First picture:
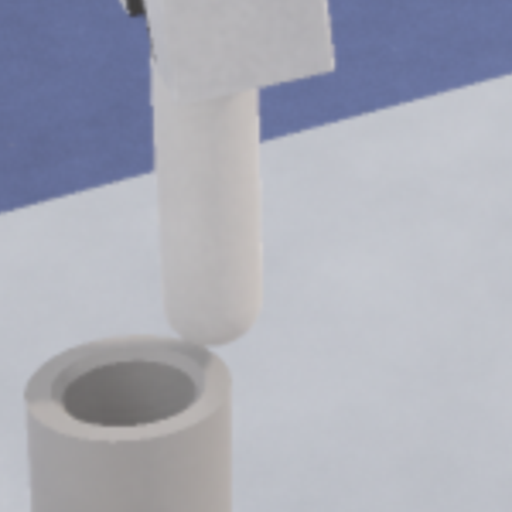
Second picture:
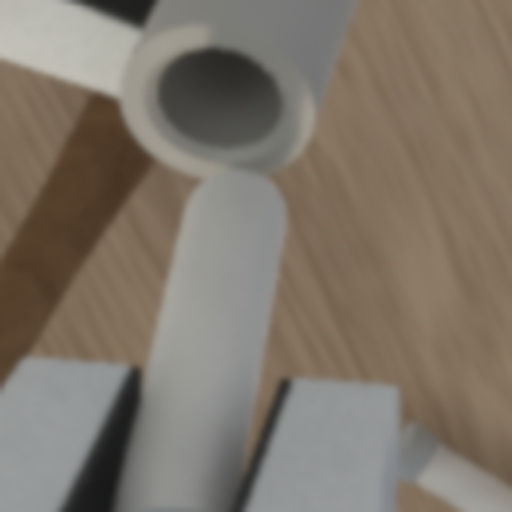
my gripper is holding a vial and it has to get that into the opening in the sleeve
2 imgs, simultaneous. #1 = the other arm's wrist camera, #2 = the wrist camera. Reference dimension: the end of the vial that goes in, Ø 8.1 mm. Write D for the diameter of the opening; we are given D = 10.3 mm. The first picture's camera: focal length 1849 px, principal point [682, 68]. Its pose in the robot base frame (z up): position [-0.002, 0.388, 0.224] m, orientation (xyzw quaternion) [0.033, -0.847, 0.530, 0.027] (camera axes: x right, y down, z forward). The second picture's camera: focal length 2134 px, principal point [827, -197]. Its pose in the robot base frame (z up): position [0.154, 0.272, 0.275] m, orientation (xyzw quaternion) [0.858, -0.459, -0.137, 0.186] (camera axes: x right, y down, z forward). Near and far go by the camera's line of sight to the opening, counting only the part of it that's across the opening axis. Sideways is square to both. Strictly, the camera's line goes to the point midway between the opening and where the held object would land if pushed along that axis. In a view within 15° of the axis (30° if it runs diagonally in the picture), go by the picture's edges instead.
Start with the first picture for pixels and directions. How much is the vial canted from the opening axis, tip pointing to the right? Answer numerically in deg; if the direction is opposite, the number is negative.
1
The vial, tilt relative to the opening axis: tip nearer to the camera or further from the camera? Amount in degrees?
Nearer, 6 deg
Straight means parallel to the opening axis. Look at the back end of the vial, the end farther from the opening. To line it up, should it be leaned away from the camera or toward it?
Toward it
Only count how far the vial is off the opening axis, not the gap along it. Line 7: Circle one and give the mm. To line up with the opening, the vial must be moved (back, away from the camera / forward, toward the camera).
Forward, toward the camera, 3.4 mm
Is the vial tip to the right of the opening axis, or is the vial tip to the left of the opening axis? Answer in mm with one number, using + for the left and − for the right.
-6.7
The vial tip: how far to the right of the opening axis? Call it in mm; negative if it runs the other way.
6.7
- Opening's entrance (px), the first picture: [129, 385]
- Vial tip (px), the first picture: [214, 341]
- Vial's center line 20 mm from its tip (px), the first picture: [206, 108]
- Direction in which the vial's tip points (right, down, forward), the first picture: [-0.04, 0.96, 0.28]
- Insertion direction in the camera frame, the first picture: [-0.08, 0.93, 0.37]
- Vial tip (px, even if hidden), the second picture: [241, 188]
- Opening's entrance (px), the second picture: [217, 105]
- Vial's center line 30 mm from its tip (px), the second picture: [185, 463]
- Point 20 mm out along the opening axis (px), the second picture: [148, 269]
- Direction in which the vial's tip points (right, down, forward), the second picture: [-0.10, -0.49, 0.87]
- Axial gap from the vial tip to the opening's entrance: 1.5 mm
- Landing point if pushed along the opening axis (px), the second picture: [246, 176]
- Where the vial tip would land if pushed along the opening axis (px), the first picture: [214, 357]
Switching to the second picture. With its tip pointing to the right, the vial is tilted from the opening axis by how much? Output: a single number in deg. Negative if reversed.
-6
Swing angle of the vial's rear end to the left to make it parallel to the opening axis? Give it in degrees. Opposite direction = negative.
6
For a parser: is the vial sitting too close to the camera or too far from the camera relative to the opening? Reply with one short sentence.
It is too far from the camera.
